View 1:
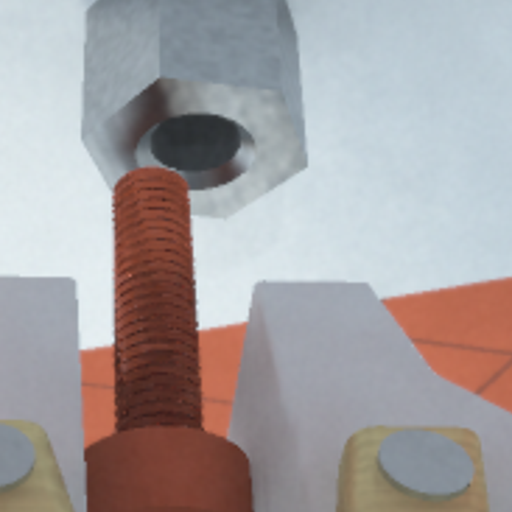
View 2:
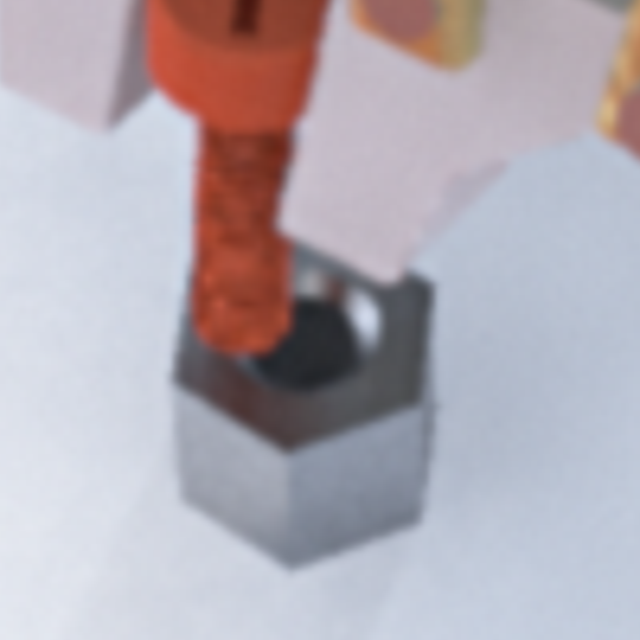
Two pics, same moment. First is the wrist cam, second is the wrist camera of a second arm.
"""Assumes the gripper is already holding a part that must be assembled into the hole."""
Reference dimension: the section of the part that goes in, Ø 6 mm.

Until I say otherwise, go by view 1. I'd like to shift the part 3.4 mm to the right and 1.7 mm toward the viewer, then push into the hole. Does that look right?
No. Swing the part's tail end 4° away from the viewer, pivoting on its tip. Then make that move, and guide it straight in.
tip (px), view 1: [150, 191]
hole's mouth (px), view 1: [195, 153]
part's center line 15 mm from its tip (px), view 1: [156, 354]
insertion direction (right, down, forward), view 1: [0.05, -0.87, 0.49]
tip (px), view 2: [239, 316]
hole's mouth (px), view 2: [304, 332]
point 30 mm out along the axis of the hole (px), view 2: [291, 27]
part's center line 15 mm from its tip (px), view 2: [245, 157]
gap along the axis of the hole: 2.1 mm
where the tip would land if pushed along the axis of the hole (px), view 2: [240, 336]
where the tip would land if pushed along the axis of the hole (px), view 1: [150, 169]

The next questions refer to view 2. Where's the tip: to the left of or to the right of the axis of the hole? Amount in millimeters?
left, 3.8 mm

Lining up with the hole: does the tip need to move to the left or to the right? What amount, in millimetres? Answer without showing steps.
right, 3.8 mm

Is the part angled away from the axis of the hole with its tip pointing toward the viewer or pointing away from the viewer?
toward

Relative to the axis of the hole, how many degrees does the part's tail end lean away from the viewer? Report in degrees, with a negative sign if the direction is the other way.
3
